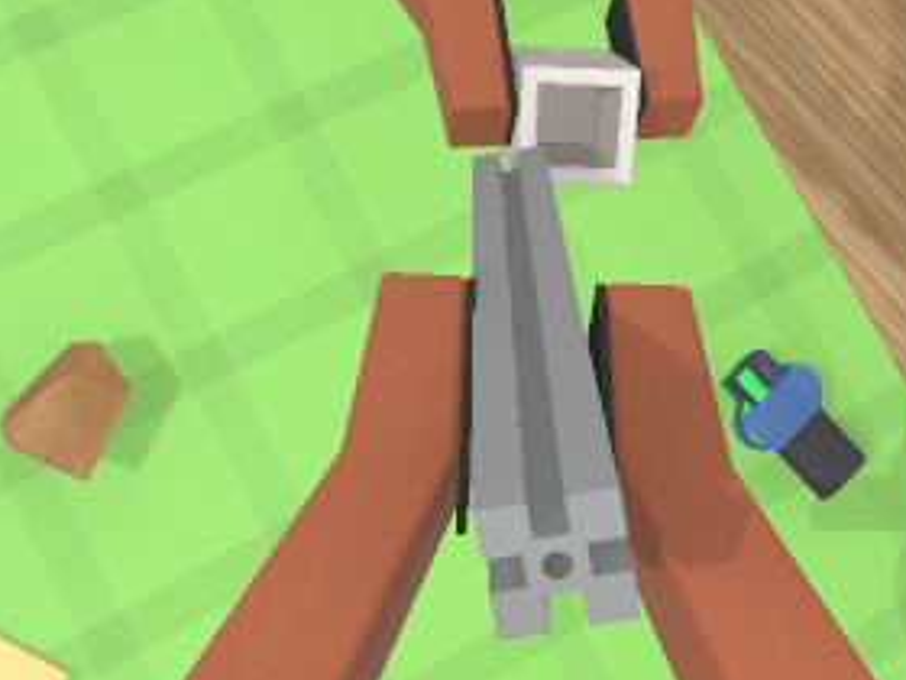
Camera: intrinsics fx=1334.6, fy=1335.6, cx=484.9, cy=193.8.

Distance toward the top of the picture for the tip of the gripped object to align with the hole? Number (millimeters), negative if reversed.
7.8
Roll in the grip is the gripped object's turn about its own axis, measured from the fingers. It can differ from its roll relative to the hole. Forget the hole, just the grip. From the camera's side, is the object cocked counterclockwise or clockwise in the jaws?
counterclockwise
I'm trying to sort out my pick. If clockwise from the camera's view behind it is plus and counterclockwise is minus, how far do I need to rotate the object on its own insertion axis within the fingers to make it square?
13.4°
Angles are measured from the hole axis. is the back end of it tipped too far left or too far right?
left
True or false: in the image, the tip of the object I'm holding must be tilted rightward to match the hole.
False
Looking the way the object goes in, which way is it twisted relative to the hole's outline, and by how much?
Counterclockwise, 13.4°
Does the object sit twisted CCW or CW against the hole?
It sits twisted 13.4° CCW.
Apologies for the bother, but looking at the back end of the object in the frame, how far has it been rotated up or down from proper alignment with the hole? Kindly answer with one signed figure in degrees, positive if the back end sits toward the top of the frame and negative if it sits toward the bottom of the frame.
-2.7°
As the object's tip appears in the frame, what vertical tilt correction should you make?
Tip tilted down
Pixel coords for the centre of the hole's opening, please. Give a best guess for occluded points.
(579, 127)
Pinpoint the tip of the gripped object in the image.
(514, 185)
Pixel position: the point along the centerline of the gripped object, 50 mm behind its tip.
(528, 309)
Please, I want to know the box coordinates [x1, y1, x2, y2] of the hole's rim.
[535, 84, 622, 169]
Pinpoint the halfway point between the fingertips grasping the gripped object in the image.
(532, 314)
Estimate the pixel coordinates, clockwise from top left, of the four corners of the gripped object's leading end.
(472, 157), (543, 144), (555, 212), (485, 225)
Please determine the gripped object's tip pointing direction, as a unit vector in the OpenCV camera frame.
[-0.01, -0.26, 0.96]
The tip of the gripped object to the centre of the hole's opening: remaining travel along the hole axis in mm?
Hard to tell when looking along the axis: probably 0 to 6 mm. A look from the side would settle it.
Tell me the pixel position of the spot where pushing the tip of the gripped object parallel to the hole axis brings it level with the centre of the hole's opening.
(513, 183)
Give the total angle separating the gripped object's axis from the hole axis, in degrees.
5.0°
